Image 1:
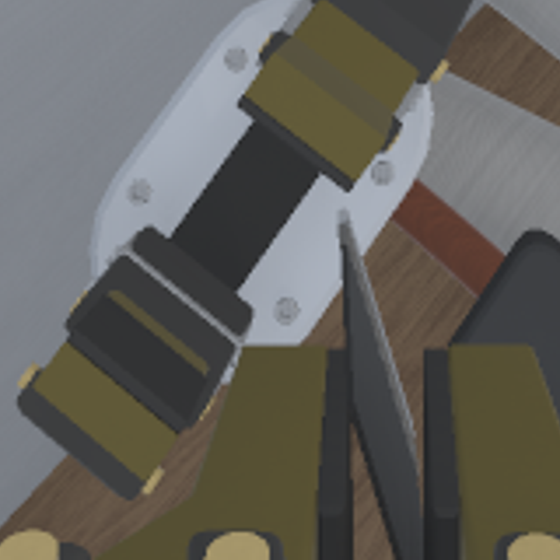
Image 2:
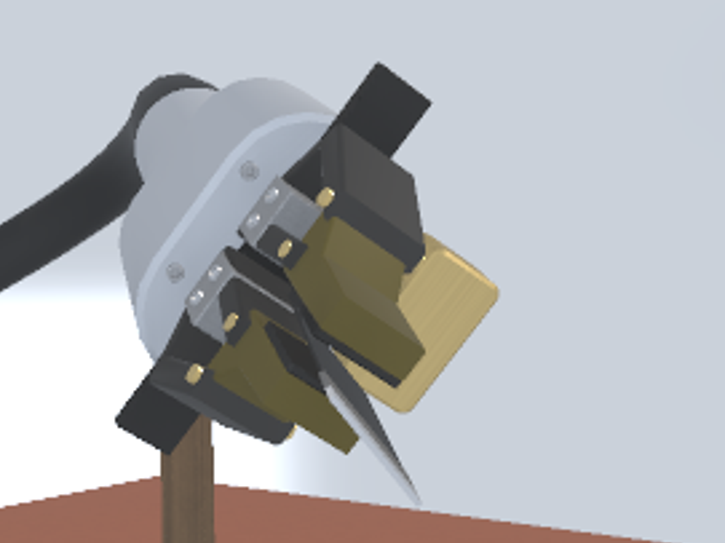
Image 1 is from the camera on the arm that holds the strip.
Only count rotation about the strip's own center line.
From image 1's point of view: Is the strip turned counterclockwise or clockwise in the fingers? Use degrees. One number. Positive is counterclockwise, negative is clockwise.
17

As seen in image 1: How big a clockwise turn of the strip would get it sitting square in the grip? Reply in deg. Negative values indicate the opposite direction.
17

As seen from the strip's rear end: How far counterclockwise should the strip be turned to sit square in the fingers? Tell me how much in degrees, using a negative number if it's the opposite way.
-17

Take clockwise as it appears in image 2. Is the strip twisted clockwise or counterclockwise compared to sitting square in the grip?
clockwise
